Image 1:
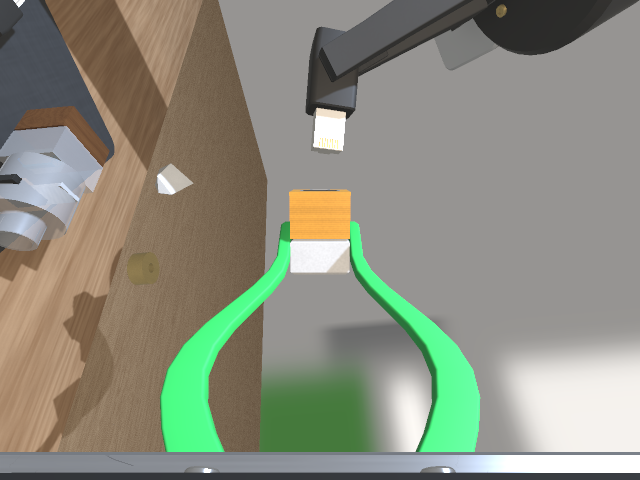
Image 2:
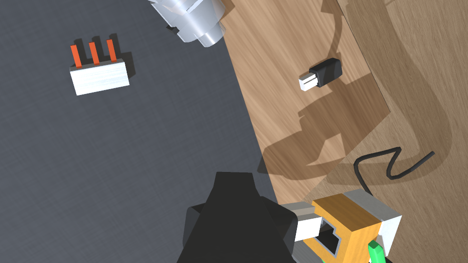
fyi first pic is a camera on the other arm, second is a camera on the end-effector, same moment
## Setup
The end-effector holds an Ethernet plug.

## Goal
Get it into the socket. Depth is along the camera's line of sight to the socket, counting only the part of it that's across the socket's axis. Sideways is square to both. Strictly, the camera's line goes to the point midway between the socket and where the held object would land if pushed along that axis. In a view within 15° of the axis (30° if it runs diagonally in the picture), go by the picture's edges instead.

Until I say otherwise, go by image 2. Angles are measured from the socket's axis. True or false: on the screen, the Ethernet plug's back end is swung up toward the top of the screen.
True

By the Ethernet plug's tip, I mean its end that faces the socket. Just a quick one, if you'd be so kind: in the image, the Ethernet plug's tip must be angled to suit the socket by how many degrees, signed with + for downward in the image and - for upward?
-3°

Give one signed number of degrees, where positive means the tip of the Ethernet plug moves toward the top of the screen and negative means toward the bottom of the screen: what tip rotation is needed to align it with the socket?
3

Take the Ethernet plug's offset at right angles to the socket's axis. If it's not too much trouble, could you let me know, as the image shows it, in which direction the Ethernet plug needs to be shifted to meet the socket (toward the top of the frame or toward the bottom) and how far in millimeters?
Toward the bottom of the frame, 7.5 mm

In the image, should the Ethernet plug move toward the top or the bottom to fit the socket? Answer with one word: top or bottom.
bottom

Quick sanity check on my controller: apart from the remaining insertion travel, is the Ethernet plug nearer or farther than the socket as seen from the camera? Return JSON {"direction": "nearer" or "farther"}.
{"direction": "nearer"}

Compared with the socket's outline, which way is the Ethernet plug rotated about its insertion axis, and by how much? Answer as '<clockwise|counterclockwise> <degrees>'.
counterclockwise 11

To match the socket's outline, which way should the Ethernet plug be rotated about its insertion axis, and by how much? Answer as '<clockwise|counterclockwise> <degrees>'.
clockwise 11

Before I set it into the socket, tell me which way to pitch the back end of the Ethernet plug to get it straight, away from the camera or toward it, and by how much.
Away from the camera by 10°

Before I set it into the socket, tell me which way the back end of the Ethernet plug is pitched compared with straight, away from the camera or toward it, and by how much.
Toward the camera by 10°
